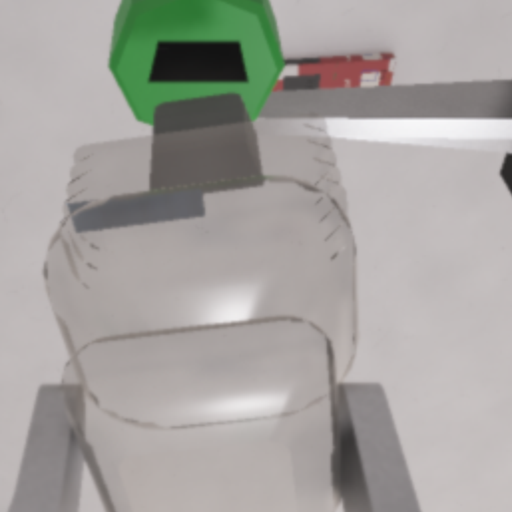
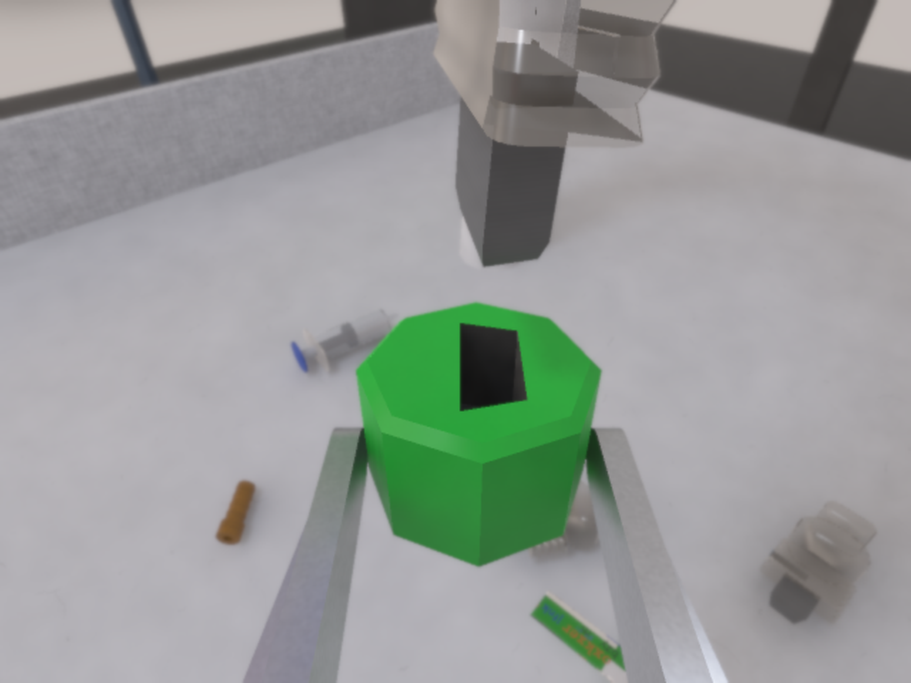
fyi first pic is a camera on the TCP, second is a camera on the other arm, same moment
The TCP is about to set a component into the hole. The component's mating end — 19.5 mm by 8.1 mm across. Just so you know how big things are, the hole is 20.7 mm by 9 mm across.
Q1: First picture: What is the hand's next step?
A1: Tilt the component's tail end 3.6 degrees further from the camera, pivoting on its tip. Twist it 9.0 degrees clockwise, as seen from its tail end. Then guide it straight in.
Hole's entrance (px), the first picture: [198, 62]
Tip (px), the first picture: [200, 114]
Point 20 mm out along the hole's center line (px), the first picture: [200, 115]
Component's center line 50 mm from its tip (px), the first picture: [206, 290]
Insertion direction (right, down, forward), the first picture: [-0.01, -0.69, 0.73]
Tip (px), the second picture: [497, 235]
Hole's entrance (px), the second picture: [490, 362]
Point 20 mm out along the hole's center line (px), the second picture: [496, 235]
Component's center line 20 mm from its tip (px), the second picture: [517, 57]
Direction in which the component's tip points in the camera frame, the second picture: [-0.06, 0.81, 0.58]
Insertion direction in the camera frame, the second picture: [0.00, 0.81, 0.58]
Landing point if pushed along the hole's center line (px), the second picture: [492, 362]
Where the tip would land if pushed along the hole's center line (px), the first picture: [198, 61]
